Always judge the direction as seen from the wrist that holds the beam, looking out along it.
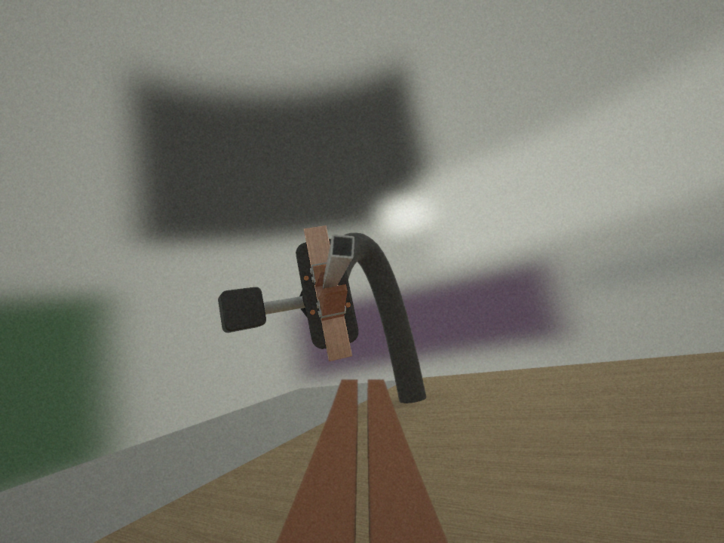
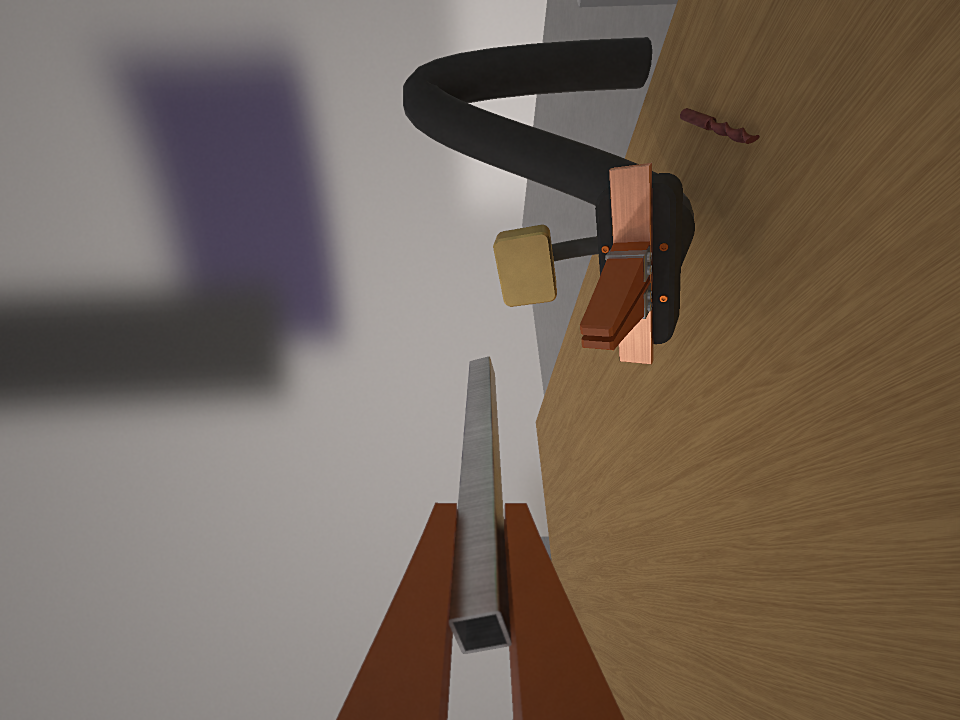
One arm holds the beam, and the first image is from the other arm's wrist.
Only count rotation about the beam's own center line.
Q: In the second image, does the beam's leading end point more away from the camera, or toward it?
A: away
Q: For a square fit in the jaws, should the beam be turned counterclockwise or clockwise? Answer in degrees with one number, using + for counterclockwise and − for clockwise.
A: -16
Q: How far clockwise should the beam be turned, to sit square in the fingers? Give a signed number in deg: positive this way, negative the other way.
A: 16
